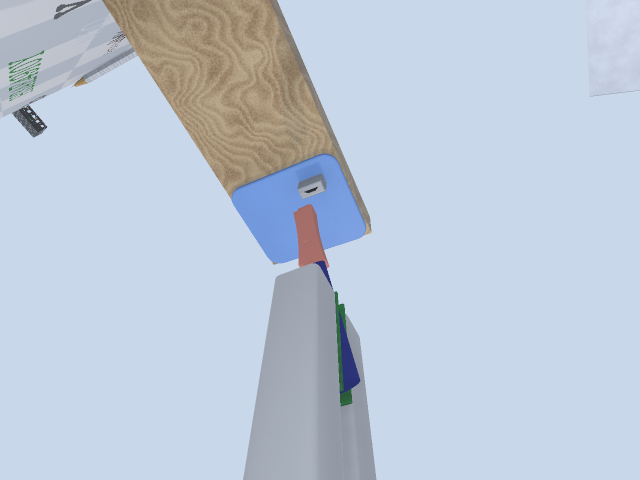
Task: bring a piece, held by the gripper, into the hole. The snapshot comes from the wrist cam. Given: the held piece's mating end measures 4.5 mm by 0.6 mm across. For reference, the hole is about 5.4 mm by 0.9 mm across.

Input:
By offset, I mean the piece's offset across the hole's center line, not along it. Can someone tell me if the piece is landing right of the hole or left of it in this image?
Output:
It's landing left of it.
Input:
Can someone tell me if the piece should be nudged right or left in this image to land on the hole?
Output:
It should be nudged right.
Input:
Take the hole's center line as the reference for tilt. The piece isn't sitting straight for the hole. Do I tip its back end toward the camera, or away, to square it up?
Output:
Away
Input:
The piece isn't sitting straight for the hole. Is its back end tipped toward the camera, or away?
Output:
Toward
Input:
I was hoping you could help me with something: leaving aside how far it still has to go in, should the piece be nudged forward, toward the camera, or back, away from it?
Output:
forward
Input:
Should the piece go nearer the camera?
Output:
Yes
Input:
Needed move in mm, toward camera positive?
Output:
1.2 mm
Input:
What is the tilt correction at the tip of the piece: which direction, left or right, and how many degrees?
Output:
Right, 8.3°
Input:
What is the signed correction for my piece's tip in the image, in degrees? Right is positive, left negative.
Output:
8.3°
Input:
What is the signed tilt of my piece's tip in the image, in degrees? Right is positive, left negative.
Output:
-8.3°
